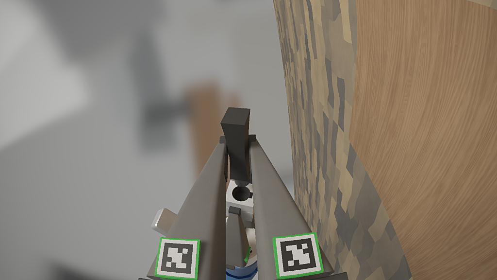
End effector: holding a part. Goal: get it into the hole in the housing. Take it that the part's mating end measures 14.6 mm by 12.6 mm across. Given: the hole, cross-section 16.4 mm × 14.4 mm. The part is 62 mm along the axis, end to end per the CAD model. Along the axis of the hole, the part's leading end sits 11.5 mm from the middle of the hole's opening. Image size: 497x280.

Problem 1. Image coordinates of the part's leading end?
[242, 180]
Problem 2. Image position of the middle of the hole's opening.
[241, 193]
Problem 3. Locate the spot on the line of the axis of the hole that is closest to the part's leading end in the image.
[241, 186]
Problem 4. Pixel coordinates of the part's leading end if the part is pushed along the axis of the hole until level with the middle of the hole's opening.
[242, 188]
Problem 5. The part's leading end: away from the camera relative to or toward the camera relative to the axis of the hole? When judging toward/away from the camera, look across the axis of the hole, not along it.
Away
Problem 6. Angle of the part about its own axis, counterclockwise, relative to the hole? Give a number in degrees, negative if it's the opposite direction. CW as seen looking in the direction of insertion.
1
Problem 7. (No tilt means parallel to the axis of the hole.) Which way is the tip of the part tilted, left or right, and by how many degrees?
Right, 3 degrees
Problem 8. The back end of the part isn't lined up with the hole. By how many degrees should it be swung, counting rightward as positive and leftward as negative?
+3°
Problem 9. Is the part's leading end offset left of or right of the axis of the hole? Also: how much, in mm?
Right, 1 mm
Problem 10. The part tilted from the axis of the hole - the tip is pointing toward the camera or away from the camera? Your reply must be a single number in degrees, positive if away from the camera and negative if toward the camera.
-4
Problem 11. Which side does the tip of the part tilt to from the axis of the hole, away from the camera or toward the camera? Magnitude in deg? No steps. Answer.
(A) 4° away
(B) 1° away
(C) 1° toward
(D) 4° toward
D
